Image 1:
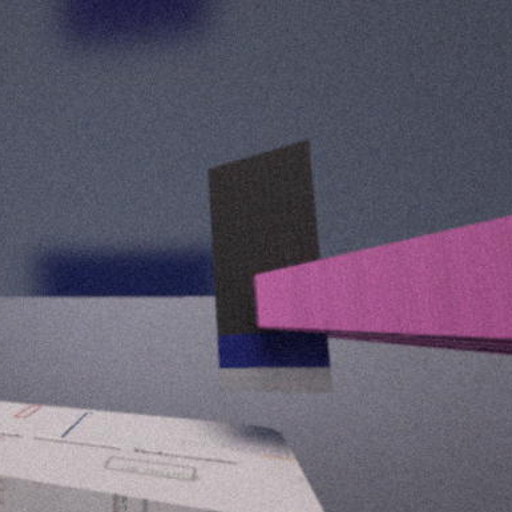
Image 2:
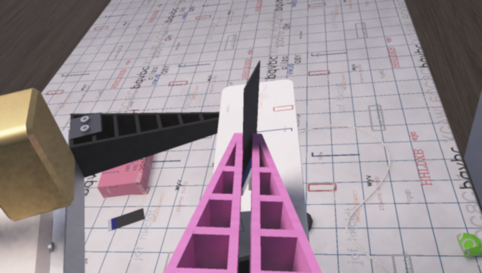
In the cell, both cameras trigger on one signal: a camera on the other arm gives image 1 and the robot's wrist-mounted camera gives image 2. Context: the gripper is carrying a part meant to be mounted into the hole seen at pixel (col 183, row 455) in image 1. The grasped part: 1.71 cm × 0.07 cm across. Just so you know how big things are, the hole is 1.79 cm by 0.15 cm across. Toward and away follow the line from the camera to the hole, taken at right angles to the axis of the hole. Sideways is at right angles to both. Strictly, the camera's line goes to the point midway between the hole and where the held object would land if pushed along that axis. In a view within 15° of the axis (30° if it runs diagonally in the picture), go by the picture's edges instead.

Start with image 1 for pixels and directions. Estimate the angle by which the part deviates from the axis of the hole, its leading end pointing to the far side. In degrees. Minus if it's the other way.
-10

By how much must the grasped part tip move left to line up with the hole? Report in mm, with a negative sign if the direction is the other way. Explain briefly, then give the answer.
Leading end at [272, 391], hole at [183, 455]
Gap along the axis ≈ 12.4 mm
Pushed straight in, it lands at [271, 463]
Its miss has a component of 88.2 px right
Scale that way ≈ 6.12 px/mm
Offset = 88.2 / 6.12 = 14.4 mm
So: 14.4

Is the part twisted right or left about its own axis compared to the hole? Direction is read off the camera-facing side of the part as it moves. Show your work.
Across its leading end, its midline runs from [221, 390] to [332, 393]
Matched to the hole, that would run from [219, 391] to [330, 392]
So it's rolled about 15° left
So: left

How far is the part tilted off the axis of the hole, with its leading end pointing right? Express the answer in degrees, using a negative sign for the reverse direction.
4

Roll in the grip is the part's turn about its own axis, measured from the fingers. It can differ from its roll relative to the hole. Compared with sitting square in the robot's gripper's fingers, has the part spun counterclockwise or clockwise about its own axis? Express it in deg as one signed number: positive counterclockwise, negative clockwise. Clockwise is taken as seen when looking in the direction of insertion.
-15

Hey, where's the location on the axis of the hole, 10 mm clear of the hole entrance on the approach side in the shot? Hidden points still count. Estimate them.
[184, 401]

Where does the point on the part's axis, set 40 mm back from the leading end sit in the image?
[256, 170]

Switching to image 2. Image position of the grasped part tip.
[248, 179]

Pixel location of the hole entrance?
[251, 172]

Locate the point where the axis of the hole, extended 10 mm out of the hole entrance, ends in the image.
[247, 155]

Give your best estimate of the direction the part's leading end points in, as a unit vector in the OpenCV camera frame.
[-0.01, 0.78, 0.63]

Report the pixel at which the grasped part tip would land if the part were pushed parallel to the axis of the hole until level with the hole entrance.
[254, 201]

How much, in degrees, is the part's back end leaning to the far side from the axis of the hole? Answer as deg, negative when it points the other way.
2

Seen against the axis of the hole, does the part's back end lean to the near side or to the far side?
far side

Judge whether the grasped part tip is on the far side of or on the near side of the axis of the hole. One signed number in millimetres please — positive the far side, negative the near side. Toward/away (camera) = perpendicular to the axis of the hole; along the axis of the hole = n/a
-14.5

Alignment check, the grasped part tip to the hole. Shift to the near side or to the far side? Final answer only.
far side
